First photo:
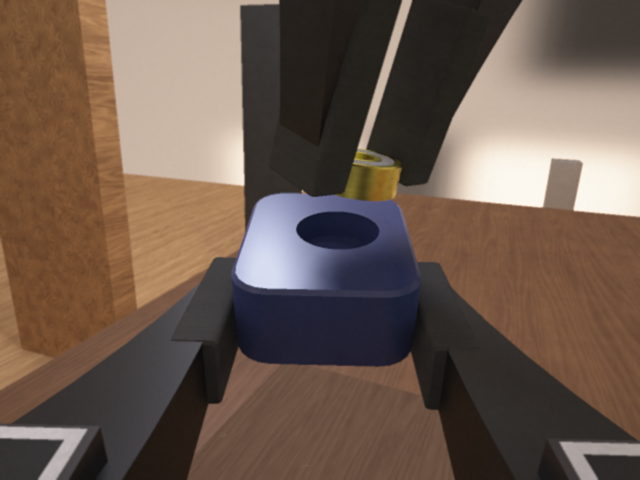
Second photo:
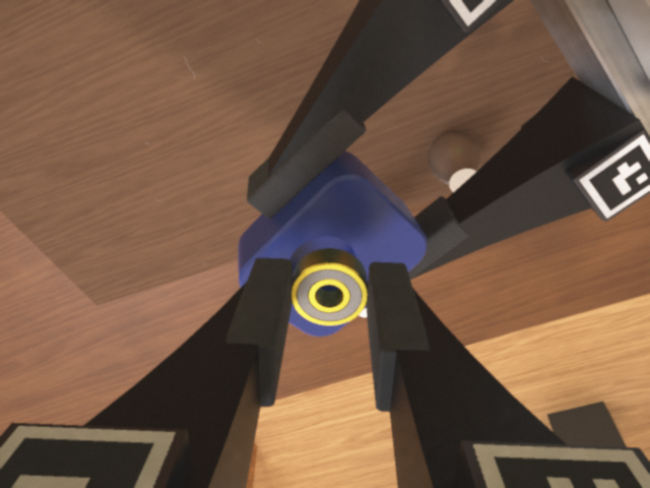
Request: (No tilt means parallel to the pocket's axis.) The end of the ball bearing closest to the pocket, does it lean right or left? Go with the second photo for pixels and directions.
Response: It leans right.
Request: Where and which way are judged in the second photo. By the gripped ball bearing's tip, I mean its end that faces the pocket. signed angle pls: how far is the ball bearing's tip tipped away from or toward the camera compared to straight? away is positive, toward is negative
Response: +3°
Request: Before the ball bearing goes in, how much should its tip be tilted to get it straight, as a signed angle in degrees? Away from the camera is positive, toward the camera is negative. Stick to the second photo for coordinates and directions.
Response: -3°
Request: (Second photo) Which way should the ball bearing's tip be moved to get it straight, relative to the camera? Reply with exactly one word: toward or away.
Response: toward
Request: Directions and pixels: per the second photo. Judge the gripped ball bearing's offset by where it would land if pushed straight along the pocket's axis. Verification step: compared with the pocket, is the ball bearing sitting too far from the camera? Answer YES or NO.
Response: NO
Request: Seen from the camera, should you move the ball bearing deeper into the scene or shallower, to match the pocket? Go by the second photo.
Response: Deeper
